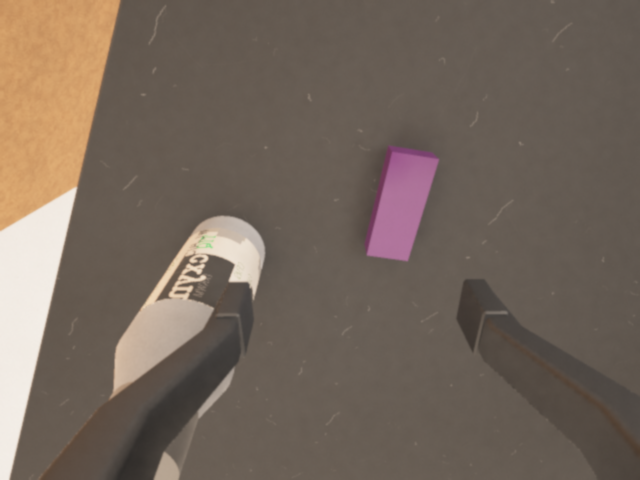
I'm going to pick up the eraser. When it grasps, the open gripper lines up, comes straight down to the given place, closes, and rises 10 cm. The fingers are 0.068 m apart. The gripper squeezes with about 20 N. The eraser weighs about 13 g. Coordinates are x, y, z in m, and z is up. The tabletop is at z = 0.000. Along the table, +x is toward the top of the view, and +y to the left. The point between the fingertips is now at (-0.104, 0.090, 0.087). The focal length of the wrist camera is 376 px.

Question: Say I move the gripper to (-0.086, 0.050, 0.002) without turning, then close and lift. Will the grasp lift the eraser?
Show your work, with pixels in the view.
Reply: Open fingertips: (355, 171) and (490, 169)
Their height above the table: 0.002 m
Way in: clear.
The fingers overlap it by 0.010 m from their tips.
Width at the pads: 0.026 m
Once gripped, the pads press on it head-on.
Weight: about 13 g
Center of mass: (398, 205), 0.018 m horizontally from the middle of where it's gripped
The pads can hold that.
Answer: Yes

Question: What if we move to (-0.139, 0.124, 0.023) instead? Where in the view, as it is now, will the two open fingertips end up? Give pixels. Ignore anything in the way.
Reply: (213, 282) and (343, 280)
